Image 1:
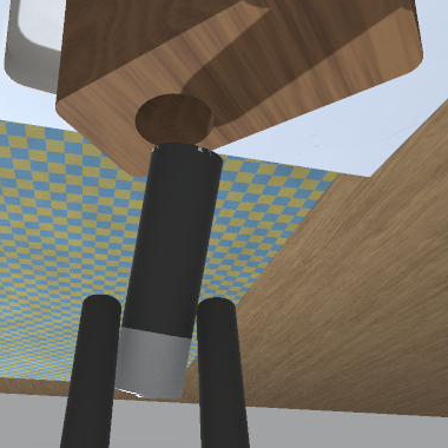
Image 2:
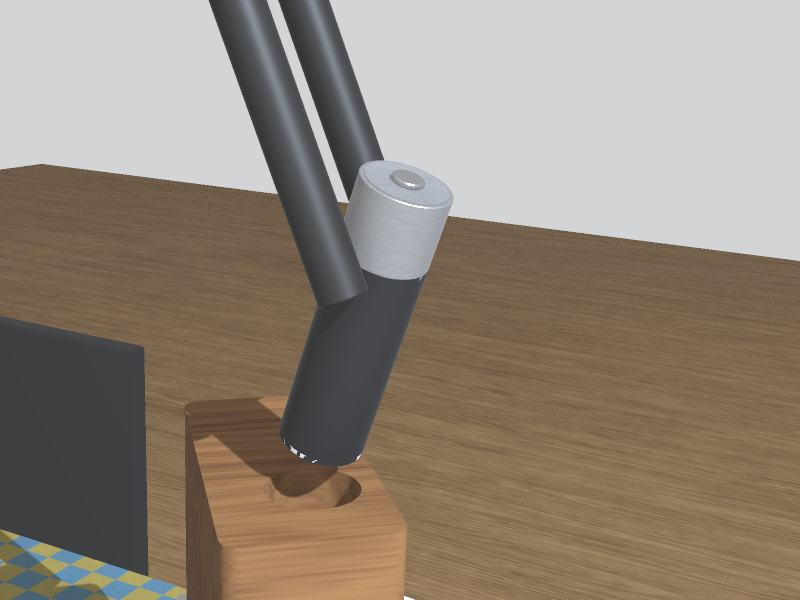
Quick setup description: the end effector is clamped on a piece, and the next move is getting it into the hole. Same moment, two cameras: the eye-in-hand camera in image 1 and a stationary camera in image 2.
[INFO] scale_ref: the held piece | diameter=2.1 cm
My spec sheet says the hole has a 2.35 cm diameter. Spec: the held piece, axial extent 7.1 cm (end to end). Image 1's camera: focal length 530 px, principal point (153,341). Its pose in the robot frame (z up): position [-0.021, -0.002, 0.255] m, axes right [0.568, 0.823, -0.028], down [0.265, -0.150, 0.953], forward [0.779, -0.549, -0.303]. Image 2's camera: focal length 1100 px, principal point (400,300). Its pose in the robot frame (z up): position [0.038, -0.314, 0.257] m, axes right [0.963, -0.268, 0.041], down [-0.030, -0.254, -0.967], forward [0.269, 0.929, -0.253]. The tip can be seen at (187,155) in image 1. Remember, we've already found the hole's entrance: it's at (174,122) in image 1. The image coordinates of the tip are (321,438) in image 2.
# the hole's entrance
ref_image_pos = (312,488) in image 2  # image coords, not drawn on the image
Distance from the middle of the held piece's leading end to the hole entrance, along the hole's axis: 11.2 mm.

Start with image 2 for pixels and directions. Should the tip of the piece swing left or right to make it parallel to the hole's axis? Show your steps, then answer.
Tip at (321,438)
50 mm back along its center line: (380,262)
If it were straight, that would be at (326,235)
The difference has a component of 53.2 px right
At about 4.45 px/mm, that's 53.2 / 4.45 = 12.0 mm
Its tail end leans asin(12.0 / 50) = 14° that way, so its tip points left
=> Right
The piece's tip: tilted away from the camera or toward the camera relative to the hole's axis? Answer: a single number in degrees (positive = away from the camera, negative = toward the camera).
16
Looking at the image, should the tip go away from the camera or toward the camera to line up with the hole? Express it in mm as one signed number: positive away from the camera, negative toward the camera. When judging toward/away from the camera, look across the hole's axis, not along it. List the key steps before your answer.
Image 2: tip at (321,438), hole at (312,488)
Image 1: tip at (187,155), hole at (174,122)
Let g be the gap along the axis, d the offset away from image 2's camera, and s the offset to the right in image 2
s ≈ 1.8 mm
In image 2 it looks 11.8 mm out along the axis: 0.91 g + 0.41 d = 11.8
In image 1 it looks 4.1 mm across the axis (right is positive): 0.93 d + 0.36 s = 4.1
Solving: g = 11.3 mm, d = 3.7 mm
=> -3.7
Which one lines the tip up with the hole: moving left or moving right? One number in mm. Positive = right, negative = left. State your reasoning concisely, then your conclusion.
Tip at (321,438), hole at (312,488)
Gap along the axis ≈ 11.2 mm
Pushed straight in, it lands at (320,481)
Its miss has a component of 7.3 px right
Scale that way ≈ 4.14 px/mm
Offset = 7.3 / 4.14 = 1.8 mm
=> -1.8
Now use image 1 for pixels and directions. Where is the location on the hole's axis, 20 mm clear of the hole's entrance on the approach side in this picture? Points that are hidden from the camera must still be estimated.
(173,180)
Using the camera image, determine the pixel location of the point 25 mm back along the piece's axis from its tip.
(172,240)
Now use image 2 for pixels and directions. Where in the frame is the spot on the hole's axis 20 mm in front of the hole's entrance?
(314,409)
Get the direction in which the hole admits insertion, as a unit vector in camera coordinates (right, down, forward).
[-0.04, 0.97, 0.25]
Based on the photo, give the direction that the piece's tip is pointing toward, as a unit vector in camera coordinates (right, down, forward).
[-0.29, 0.83, 0.47]
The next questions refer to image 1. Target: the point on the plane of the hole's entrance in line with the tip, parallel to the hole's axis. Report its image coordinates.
(188,123)
